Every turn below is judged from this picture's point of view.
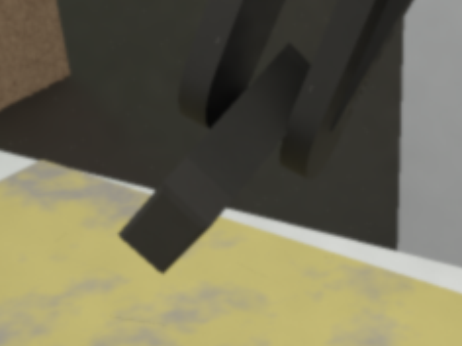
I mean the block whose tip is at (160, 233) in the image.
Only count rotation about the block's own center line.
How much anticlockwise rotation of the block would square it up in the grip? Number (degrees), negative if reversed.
24
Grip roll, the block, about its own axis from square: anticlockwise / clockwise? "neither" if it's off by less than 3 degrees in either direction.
Clockwise
